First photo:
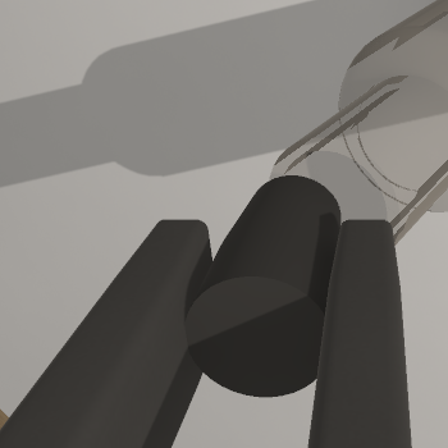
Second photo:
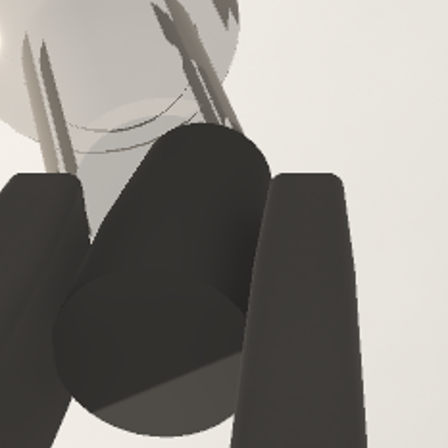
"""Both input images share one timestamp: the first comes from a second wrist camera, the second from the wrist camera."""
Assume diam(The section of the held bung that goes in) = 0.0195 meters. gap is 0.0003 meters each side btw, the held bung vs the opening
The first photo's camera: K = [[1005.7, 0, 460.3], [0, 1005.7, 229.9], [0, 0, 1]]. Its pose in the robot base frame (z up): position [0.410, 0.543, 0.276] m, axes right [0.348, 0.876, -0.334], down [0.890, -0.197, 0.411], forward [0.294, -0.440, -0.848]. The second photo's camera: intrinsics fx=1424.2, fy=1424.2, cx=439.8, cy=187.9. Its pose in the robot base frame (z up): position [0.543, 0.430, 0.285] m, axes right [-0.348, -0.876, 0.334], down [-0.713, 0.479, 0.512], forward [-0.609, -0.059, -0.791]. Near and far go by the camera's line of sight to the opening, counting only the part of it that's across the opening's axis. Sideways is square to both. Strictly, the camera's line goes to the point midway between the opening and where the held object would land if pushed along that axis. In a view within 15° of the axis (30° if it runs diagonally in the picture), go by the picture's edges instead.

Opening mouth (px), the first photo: [332, 206]
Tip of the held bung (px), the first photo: [295, 216]
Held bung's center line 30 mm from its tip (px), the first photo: [265, 315]
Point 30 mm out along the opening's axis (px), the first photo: [241, 286]
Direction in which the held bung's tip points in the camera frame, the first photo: [0.00, -0.49, 0.87]
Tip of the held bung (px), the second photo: [207, 180]
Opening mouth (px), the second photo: [157, 187]
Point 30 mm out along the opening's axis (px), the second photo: [207, 333]
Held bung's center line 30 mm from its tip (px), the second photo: [165, 322]
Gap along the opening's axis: 3 mm
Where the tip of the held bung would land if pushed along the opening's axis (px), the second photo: [202, 168]
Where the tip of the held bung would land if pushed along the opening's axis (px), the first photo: [303, 209]
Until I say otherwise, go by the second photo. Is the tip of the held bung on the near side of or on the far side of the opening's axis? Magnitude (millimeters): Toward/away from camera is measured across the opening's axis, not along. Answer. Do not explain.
0 mm
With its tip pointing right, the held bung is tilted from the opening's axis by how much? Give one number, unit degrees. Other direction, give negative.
18
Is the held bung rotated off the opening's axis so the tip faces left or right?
Right
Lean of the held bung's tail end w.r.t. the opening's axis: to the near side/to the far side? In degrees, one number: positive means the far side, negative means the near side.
-8
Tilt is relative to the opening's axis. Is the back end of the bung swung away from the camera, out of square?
No
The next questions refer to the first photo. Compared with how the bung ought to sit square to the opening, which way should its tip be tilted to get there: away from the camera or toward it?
Toward it
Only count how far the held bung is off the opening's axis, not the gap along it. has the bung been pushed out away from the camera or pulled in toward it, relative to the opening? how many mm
pushed out away from the camera, 5 mm
